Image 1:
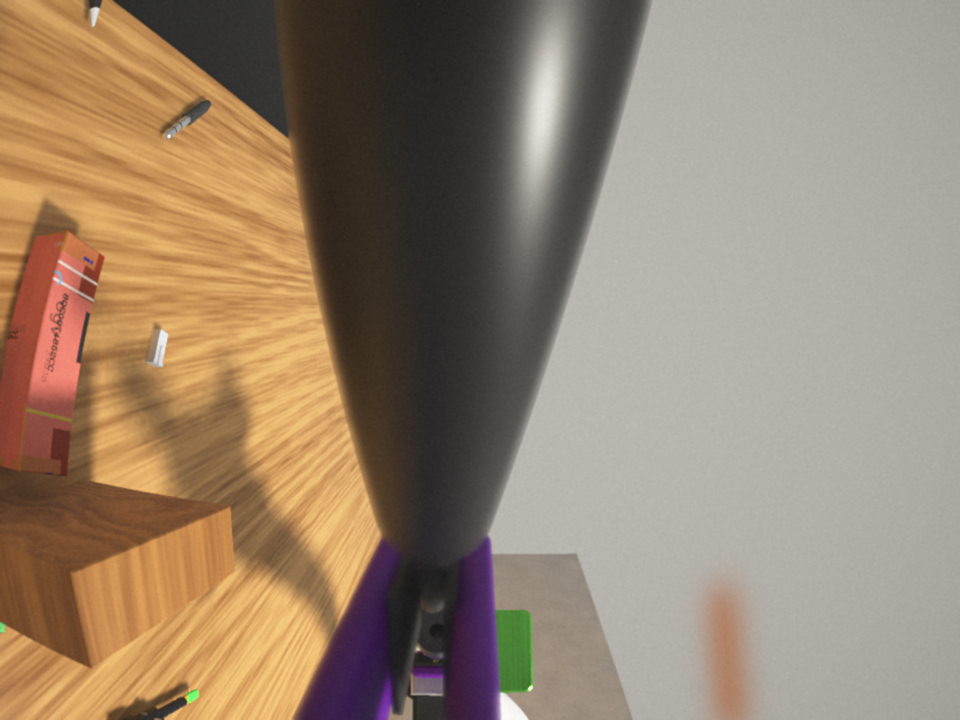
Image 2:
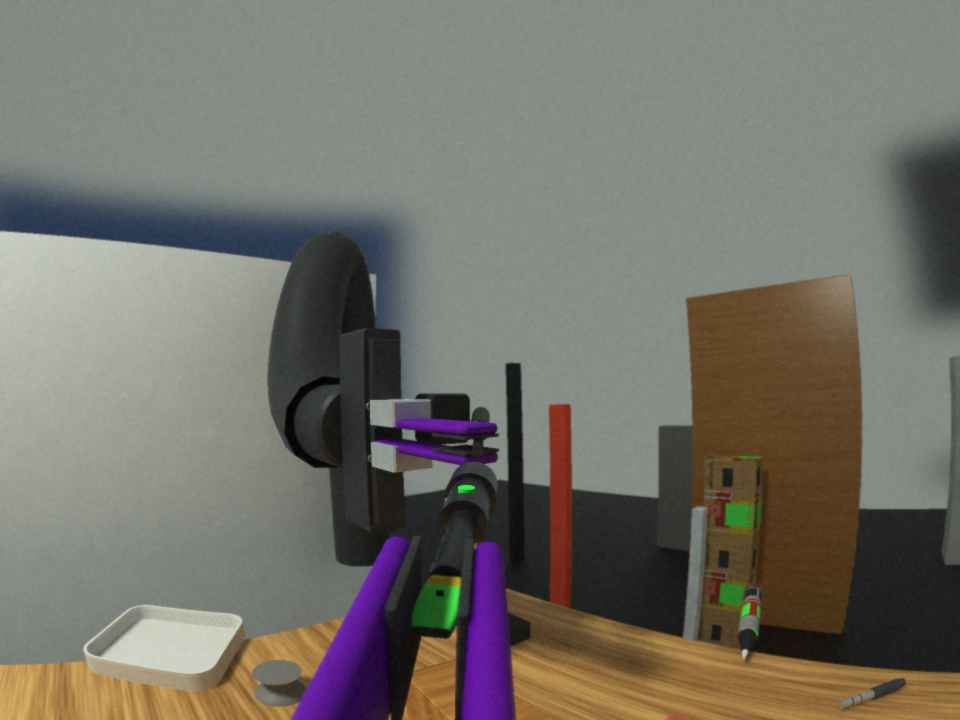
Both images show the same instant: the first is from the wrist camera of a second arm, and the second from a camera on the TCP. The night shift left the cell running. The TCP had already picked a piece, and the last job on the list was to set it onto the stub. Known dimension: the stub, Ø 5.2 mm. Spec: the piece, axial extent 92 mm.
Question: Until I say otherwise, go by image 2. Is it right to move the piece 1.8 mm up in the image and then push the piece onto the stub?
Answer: No. That move goes the wrong way. Swing the piece's rear end 3 degrees right, pivoting on its leading end. Move the piece 1.8 mm down in the image. Then push it straight on.
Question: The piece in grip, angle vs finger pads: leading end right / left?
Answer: Right
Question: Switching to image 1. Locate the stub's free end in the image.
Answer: [432, 601]
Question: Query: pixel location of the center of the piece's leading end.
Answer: [437, 631]
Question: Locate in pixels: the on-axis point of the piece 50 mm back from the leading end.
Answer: [436, 648]
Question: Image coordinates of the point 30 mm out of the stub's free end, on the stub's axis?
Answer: [432, 619]
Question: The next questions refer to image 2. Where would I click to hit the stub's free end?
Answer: [477, 451]
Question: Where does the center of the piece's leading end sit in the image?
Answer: [474, 484]
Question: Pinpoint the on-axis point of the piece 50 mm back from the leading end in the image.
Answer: [458, 538]
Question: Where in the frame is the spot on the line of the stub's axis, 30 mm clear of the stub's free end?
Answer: [475, 466]
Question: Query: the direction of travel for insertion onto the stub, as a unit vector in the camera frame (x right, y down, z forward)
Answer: [0.01, -0.02, 1.00]
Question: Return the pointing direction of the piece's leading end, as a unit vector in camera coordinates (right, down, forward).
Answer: [0.06, -0.01, 1.00]
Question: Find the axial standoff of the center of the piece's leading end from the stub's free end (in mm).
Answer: 63.7 mm
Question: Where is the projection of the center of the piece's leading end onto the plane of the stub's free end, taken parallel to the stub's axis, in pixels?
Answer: [477, 447]
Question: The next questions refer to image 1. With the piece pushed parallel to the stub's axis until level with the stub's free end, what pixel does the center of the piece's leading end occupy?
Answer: [440, 601]
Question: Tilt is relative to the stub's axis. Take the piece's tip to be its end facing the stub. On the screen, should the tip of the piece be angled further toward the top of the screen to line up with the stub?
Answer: No
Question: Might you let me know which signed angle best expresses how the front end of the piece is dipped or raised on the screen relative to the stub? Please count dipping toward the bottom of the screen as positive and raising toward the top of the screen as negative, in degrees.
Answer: -3°
